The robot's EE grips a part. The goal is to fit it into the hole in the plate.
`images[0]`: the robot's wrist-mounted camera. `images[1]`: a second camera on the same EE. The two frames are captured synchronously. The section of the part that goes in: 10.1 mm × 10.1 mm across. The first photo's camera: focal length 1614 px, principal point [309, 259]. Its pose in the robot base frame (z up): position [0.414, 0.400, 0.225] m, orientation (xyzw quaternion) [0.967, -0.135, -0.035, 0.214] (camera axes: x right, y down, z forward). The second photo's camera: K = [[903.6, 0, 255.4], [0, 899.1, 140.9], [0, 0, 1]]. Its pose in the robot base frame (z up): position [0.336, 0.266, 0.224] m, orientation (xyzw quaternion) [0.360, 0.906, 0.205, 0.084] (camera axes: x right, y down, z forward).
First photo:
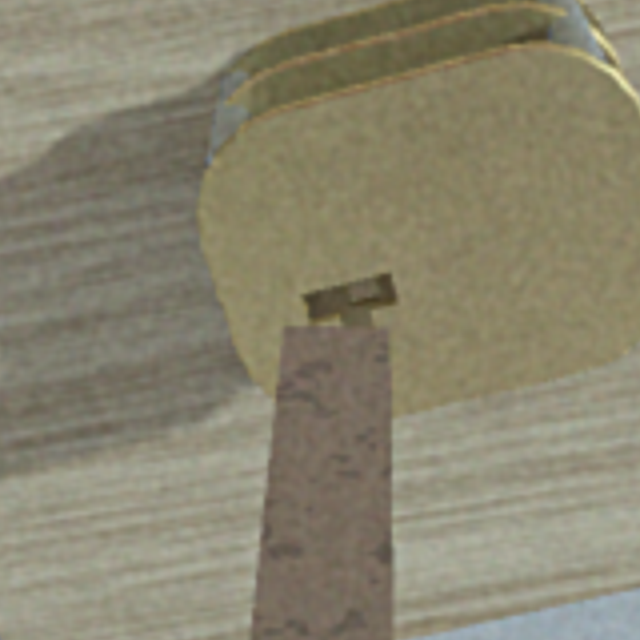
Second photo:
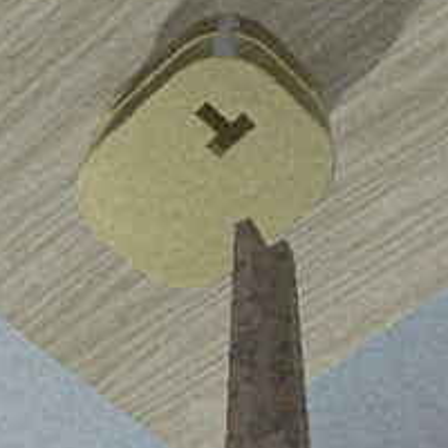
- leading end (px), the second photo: [255, 241]
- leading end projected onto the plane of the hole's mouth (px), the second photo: [256, 162]
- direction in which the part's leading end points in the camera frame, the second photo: [0.00, -0.39, 0.92]
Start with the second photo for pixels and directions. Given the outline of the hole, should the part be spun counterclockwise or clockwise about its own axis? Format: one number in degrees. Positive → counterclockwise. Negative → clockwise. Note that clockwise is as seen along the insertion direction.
16.6
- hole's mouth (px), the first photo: [357, 324]
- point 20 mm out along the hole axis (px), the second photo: [215, 170]
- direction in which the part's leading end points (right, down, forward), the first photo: [0.04, -0.46, 0.89]
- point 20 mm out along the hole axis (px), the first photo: [360, 412]
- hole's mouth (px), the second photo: [219, 125]
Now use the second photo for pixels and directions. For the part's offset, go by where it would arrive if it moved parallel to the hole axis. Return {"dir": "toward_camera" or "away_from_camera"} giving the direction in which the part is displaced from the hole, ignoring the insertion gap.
{"dir": "away_from_camera"}
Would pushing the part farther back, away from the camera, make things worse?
Yes
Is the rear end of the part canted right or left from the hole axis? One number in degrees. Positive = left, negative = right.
-0.3
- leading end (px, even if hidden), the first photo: [336, 369]
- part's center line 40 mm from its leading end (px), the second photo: [256, 386]
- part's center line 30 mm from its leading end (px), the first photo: [326, 567]
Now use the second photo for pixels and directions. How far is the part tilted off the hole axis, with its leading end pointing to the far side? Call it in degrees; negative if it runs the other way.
2.8
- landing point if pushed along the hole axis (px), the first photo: [334, 237]
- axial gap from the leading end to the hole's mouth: 30.7 mm
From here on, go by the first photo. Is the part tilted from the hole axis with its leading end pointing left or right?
right
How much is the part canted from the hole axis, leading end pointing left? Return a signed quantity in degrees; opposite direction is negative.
-1.8
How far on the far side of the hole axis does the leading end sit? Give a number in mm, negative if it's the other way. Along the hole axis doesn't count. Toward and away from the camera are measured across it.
-11.1
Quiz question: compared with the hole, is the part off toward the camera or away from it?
Toward it
